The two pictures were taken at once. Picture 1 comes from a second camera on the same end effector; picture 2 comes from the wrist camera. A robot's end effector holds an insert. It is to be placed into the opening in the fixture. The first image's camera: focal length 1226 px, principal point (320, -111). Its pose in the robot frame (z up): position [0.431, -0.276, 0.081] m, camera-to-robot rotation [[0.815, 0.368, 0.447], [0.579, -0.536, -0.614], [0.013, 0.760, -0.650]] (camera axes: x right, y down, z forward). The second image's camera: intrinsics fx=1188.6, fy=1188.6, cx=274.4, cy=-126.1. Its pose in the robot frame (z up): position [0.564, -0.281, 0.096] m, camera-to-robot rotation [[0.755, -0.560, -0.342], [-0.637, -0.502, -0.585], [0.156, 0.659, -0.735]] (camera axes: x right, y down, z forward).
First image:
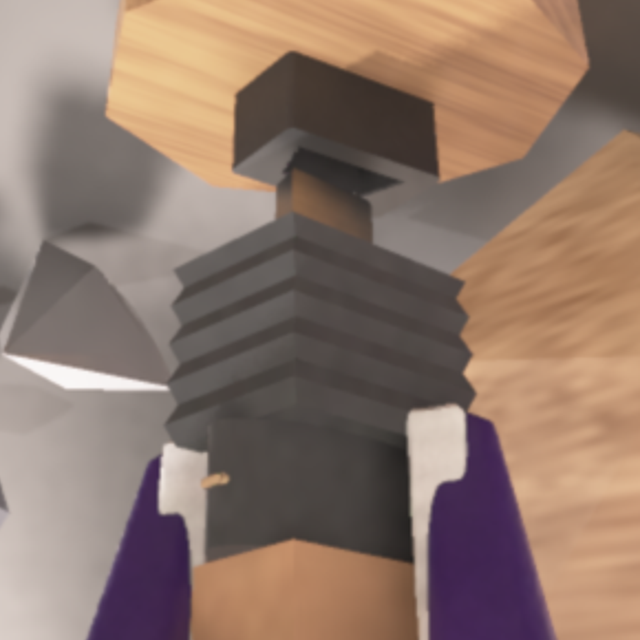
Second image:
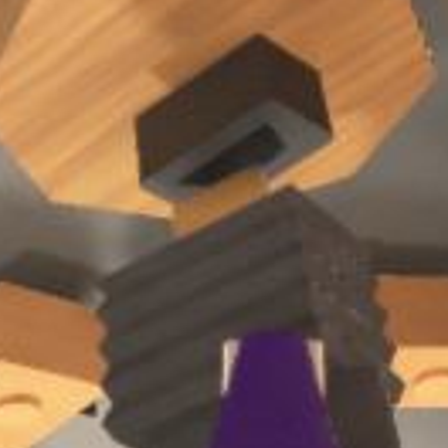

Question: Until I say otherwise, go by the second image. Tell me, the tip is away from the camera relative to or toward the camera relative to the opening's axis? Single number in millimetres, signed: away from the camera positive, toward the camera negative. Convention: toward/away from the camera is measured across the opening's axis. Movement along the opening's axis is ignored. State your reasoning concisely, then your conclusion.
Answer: The second image: tip at (223, 191), opening at (237, 162)
The first image: tip at (319, 190), opening at (336, 175)
Let g be the gap along the axis, d the offset away from the second image's camera, and s the offset to the right in the second image
s ≈ -1.8 mm
In the second image it looks 2.7 mm out along the axis: 0.83 g + 0.56 d = 2.7
In the first image it looks -1.8 mm across the axis (right is positive): -0.96 d + 0.29 s = -1.8
Solving: g = 2.4 mm, d = 1.3 mm
=> 1.3

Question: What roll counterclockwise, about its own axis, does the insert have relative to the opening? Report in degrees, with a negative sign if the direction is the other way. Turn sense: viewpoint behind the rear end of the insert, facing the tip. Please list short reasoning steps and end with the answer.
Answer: Across its tip, its midline runs from (184, 211) to (264, 170)
Matched to the opening, that would run from (188, 213) to (260, 167)
So it's rolled about 9° clockwise
=> -9
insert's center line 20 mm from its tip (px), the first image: (324, 393)
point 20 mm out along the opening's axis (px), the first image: (341, 371)
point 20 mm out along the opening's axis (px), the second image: (264, 338)
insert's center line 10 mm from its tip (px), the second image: (237, 275)
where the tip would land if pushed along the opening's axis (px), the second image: (221, 172)
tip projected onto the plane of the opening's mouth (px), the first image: (319, 169)

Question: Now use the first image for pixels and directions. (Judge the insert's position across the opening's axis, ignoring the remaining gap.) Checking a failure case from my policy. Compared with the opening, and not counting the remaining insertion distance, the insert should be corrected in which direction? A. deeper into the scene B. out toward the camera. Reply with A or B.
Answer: A

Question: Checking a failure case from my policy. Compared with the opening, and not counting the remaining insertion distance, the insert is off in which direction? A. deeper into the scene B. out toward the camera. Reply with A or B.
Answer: B
